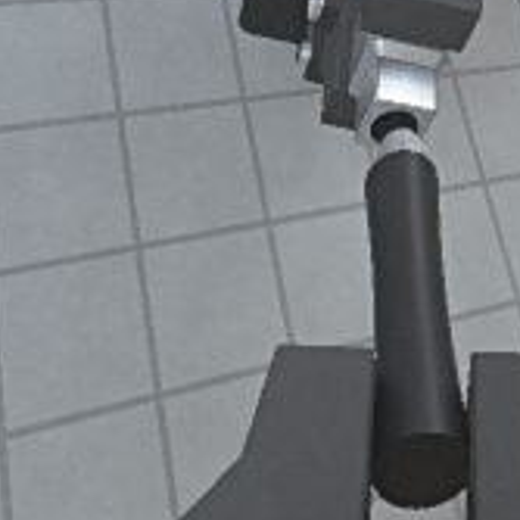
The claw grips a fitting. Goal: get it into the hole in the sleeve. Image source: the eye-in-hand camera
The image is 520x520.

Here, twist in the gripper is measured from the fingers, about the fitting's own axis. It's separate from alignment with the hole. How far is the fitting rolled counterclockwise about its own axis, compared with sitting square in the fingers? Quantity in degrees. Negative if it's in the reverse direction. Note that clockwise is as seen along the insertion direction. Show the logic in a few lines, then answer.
Across its leading end, its midline runs from (379, 147) to (417, 154)
Square in the fingers, that would run from (378, 151) to (418, 150)
So it's rolled about 15° clockwise
So: -15

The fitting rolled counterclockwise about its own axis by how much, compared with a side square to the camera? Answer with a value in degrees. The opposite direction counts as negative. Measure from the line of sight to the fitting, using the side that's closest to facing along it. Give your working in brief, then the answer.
Across its leading end, its midline runs from (379, 147) to (417, 154)
Square to the camera, that would run from (379, 152) to (418, 149)
So it's rolled about 19° clockwise
So: -19

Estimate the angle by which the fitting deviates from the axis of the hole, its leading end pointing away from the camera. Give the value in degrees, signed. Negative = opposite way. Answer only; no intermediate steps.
+18

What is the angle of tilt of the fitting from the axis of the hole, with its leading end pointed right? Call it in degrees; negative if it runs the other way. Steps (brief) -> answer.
Leading end at (398, 150)
30 mm back along its center line: (411, 324)
If it were straight, that would be at (387, 371)
The difference has a component of 21.5 px right
At about 8.72 px/mm, that's 21.5 / 8.72 = 2.5 mm
Its back end leans asin(2.5 / 30) = 5° that way, so its leading end points left
So: -5

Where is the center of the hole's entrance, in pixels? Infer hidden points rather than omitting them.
(394, 128)

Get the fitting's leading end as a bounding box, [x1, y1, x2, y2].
[378, 128, 419, 172]

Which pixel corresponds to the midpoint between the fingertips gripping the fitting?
(421, 382)

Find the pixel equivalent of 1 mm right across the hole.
6.9

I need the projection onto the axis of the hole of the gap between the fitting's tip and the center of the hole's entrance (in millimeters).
5.2

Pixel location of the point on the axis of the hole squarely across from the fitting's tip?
(392, 159)

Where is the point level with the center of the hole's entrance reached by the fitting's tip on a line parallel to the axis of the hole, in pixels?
(400, 119)
